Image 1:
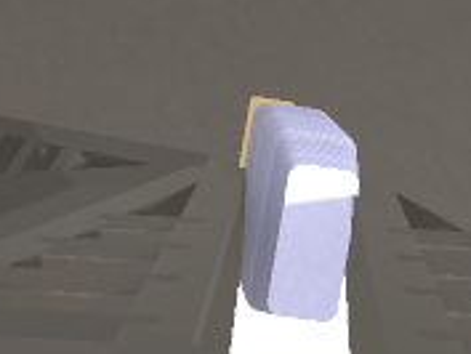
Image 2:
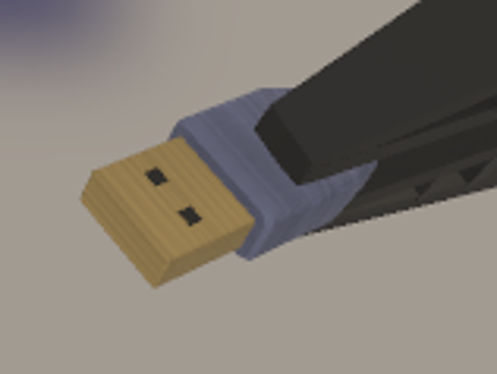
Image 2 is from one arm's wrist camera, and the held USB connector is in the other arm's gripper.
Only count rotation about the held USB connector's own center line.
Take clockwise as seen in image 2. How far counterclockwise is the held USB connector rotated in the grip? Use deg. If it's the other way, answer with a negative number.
8

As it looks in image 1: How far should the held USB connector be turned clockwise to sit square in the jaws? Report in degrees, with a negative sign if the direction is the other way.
-8

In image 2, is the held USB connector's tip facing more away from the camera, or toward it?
Toward

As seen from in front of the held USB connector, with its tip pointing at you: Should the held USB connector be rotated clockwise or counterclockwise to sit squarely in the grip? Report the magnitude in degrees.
Clockwise, 8°

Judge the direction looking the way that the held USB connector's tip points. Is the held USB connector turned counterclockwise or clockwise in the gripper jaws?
Clockwise
